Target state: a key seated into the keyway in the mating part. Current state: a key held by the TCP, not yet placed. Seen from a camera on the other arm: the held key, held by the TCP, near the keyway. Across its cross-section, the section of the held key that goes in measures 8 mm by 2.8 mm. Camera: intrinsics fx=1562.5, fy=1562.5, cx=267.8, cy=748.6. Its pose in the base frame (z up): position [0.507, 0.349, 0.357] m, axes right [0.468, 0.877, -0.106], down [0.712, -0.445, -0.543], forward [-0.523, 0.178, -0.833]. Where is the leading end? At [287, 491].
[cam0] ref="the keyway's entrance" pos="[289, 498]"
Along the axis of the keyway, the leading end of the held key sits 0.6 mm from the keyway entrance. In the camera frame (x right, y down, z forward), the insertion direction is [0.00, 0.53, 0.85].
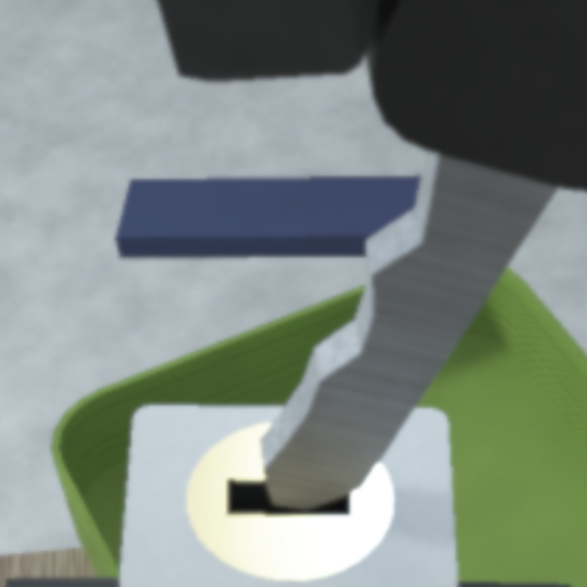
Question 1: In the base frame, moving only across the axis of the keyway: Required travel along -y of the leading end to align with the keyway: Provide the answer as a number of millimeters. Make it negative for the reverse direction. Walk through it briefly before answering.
Move right ≈ 0.1 mm, along [0.48, 0.87, -0.10]
Move farther from the camera ≈ -0.1 mm, along [-0.87, 0.49, 0.02]
y: 0.1 × 0.87 + -0.1 × 0.49 = 0.0 mm
Answer: 0.0
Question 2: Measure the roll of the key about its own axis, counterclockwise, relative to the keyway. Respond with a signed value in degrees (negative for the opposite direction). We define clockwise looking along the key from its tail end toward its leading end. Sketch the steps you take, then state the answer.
Across its leading end, its midline runs from [271, 488] to [304, 494]
Matched to the keyway, that would run from [271, 486] to [304, 495]
So it's rolled about 6° counterclockwise
Answer: 6
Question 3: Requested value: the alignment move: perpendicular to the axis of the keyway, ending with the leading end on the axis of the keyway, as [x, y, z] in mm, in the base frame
[0.1, 0.0, 0.0]
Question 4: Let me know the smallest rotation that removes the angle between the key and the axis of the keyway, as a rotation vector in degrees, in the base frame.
[19, -10, 0]
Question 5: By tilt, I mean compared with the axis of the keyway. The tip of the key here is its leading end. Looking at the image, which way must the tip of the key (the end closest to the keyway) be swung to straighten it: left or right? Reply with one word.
right
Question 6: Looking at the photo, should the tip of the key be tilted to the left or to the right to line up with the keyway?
To the right.
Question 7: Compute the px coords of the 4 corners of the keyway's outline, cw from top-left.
[227, 479], [352, 480], [352, 517], [225, 516]
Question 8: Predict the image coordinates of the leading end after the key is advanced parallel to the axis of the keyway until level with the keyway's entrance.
[287, 497]
